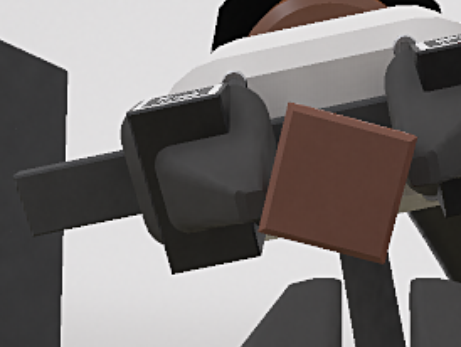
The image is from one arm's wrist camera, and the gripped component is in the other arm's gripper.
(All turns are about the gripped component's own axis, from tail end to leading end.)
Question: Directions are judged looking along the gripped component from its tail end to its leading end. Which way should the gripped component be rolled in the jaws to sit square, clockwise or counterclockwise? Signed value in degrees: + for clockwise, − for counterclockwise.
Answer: 26

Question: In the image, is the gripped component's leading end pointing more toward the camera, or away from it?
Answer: toward

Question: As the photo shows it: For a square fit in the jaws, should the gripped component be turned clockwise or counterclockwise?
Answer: counterclockwise

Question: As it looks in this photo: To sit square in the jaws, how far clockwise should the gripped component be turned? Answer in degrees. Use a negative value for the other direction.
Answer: -26
